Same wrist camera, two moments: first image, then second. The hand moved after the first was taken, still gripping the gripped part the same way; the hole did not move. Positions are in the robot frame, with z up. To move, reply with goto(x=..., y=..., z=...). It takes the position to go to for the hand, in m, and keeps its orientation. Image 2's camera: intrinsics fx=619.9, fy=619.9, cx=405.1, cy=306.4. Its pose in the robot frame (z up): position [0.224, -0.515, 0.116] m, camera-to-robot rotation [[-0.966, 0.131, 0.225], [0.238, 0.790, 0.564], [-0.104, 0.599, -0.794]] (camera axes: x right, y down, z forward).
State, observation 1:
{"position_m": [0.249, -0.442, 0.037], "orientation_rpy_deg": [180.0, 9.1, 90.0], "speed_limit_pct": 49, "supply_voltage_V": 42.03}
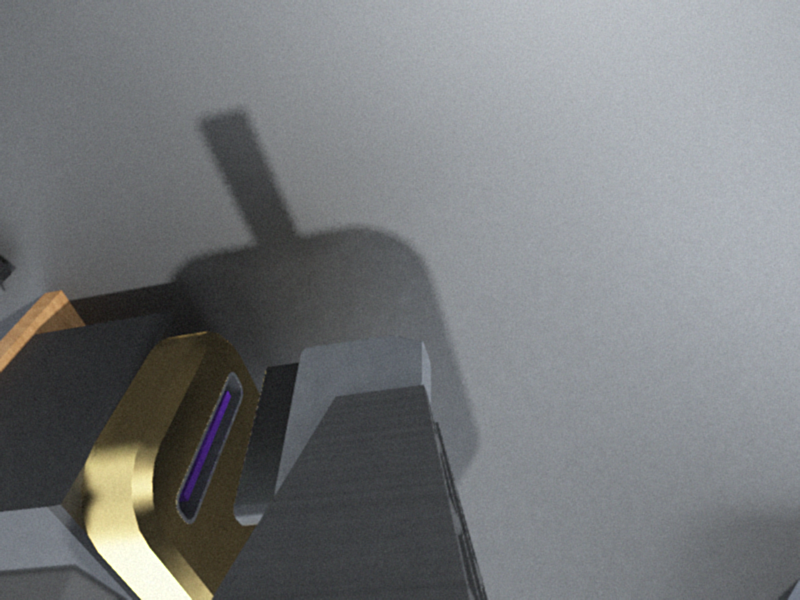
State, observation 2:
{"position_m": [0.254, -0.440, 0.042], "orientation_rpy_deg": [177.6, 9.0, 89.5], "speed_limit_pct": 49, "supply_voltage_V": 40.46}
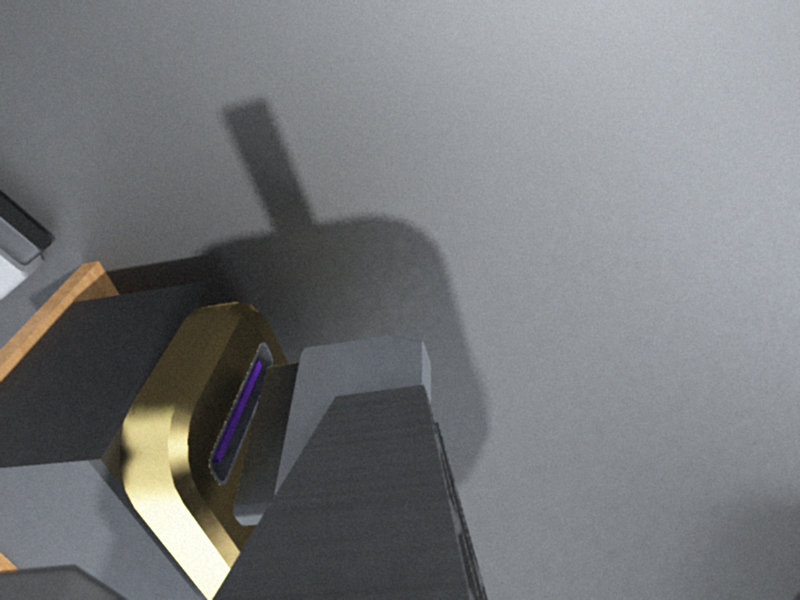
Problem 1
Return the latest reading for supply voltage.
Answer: 40.46 V
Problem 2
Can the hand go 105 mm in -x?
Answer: goto(x=0.149, y=-0.440, z=0.042)
